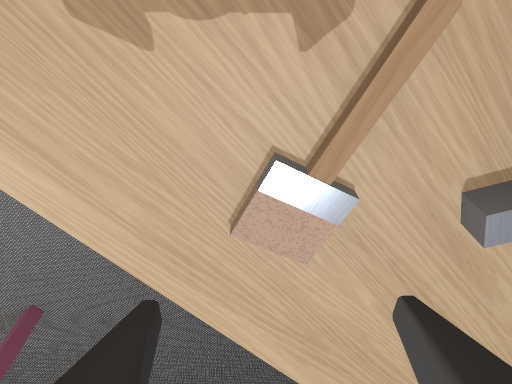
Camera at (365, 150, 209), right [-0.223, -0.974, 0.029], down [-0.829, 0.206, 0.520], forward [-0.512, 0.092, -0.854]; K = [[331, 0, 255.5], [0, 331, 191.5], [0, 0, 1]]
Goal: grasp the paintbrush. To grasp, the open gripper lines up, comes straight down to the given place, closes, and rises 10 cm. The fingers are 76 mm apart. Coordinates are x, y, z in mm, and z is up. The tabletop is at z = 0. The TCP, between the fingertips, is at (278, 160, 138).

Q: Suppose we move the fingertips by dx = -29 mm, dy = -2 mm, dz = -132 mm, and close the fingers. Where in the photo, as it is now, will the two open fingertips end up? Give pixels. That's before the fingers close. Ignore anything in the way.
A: (218, 181) and (325, 180)

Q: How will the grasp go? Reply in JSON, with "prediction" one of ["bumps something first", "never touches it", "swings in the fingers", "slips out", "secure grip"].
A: {"prediction": "bumps something first"}

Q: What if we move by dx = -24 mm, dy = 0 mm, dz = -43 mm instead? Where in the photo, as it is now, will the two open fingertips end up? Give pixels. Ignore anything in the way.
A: (199, 268) and (360, 265)

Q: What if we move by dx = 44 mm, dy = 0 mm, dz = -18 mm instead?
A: (119, 165) and (370, 163)

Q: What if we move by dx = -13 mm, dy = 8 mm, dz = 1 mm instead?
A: (150, 344) and (372, 339)

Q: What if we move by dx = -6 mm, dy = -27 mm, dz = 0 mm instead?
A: (246, 308) and (477, 304)

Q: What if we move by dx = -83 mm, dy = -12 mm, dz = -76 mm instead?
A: (252, 292) and (369, 290)

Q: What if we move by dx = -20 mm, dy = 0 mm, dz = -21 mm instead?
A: (190, 299) and (375, 296)

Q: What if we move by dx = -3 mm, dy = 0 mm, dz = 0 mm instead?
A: (164, 317) and (395, 313)
